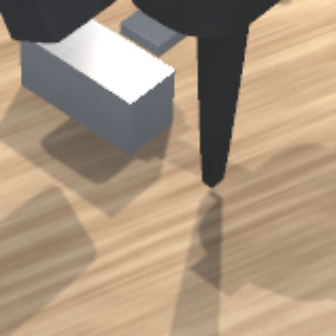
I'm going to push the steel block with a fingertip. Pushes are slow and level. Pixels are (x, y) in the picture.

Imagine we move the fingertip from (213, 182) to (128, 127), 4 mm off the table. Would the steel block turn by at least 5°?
No.
